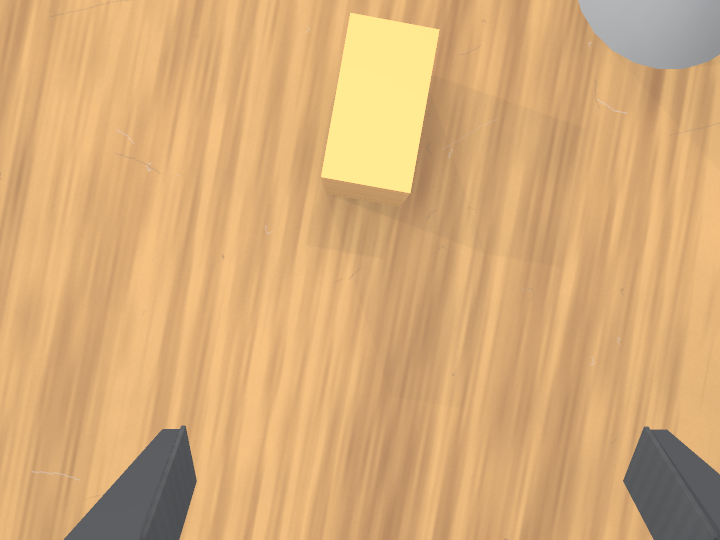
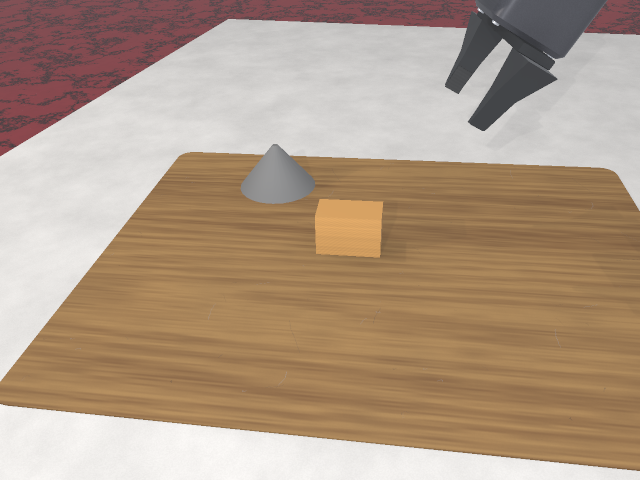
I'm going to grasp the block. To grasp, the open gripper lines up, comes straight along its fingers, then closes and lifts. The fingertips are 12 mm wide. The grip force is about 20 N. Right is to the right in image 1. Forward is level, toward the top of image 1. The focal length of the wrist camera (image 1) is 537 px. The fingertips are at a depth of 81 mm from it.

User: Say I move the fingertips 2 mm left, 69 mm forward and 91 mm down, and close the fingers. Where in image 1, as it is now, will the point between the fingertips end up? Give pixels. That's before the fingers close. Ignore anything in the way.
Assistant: (372, 142)

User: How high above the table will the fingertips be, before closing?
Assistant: 19 mm

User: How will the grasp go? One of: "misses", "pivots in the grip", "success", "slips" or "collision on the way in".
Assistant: success

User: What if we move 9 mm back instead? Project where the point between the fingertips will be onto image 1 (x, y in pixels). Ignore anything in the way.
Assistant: (411, 510)

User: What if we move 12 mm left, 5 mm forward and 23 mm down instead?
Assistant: (338, 386)

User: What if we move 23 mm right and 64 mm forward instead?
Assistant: (564, 35)
